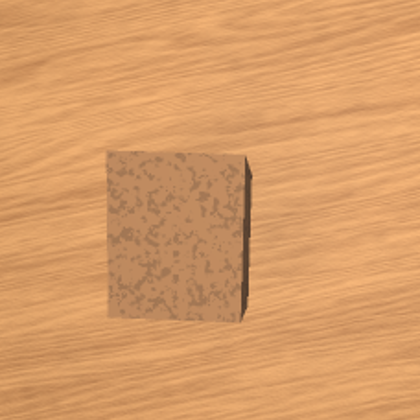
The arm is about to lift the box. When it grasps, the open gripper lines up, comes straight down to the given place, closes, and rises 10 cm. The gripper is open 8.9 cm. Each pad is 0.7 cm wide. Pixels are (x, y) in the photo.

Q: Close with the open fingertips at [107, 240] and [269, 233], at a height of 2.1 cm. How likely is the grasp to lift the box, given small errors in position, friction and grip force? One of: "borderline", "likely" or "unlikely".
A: likely
